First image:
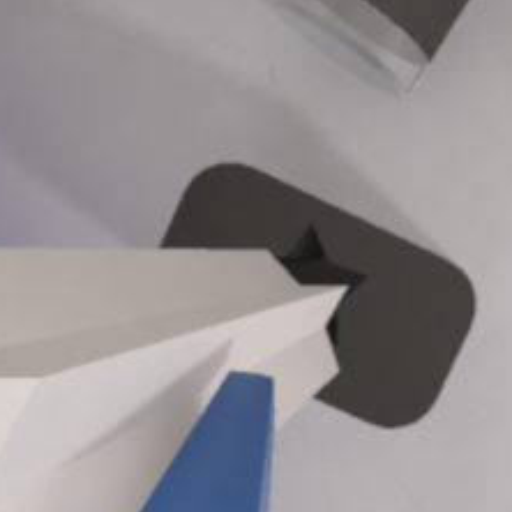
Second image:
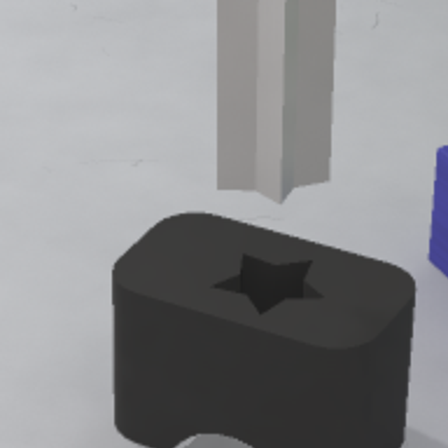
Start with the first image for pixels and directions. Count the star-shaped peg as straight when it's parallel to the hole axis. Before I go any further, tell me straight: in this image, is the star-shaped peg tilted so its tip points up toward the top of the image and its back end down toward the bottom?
Yes

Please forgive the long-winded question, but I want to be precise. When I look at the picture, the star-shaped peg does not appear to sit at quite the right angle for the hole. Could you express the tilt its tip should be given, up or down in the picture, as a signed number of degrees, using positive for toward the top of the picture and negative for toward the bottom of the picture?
-1.8°

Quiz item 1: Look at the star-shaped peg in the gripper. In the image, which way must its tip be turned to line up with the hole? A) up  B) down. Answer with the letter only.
B

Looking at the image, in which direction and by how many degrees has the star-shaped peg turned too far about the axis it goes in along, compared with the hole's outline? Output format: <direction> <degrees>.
counterclockwise 18.7

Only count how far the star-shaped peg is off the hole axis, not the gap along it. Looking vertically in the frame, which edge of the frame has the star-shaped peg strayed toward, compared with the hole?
The bottom edge

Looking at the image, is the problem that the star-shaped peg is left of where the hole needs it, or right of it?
It's right of it.
